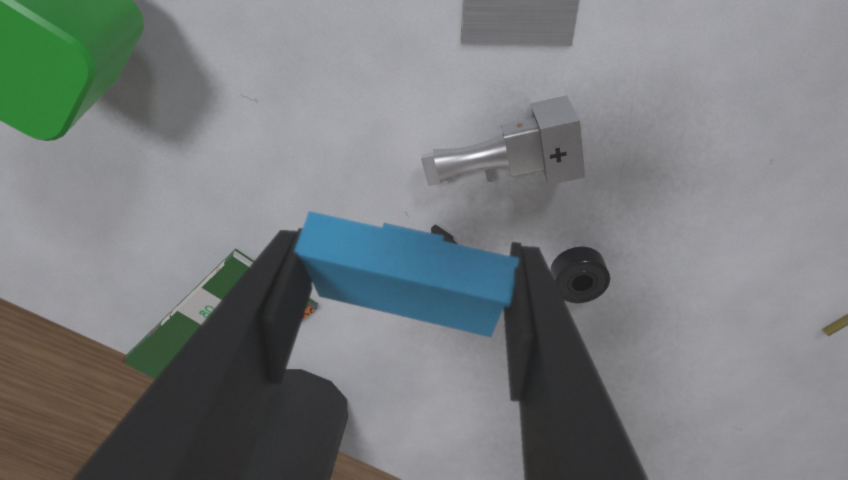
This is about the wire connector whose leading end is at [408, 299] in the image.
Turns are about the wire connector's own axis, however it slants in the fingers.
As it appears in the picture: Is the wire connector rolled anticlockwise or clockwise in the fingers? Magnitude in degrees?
Clockwise, 9.6°
